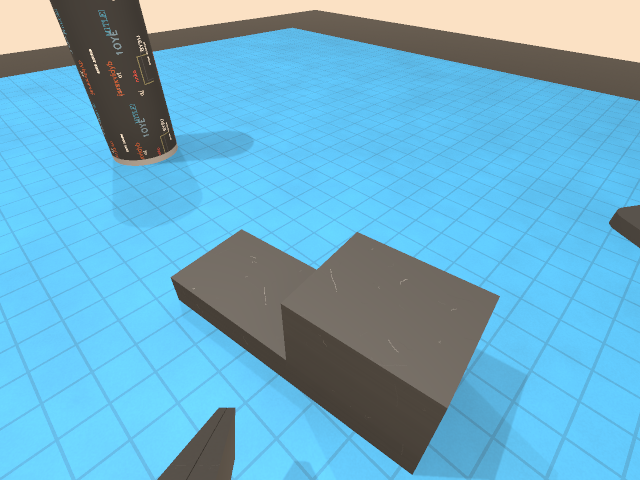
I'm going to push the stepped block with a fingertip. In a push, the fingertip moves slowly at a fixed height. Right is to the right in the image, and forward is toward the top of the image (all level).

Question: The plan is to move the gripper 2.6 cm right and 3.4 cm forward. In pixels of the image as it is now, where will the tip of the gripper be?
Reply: (318, 331)

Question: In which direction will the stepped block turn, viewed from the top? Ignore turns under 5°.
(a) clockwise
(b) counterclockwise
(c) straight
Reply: c

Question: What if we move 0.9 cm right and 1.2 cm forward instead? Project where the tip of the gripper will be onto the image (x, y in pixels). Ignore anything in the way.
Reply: (265, 389)

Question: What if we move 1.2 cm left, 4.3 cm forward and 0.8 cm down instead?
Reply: (222, 325)

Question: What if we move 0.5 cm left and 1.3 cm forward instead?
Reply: (222, 387)
